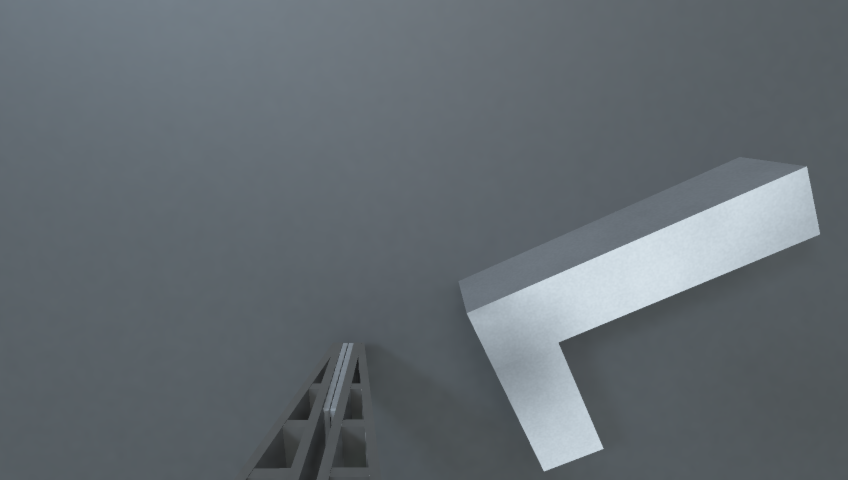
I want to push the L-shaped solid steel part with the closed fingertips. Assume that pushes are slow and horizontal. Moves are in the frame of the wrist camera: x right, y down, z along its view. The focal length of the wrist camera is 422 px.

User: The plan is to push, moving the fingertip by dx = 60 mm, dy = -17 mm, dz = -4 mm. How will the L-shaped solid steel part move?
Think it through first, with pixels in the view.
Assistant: The push goes from (349, 358) to (540, 307).
In the view, it goes mostly right.
The center of mass is at (593, 301). Projected to the push's height, it's at (585, 292).
The push's line passes through the center of mass.
Pushing right, through the center of mass, slides it with almost no turn.
Answer: It slides along with almost no turn.

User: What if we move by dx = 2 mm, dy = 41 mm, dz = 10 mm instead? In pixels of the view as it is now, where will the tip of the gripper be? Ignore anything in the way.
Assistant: (359, 469)
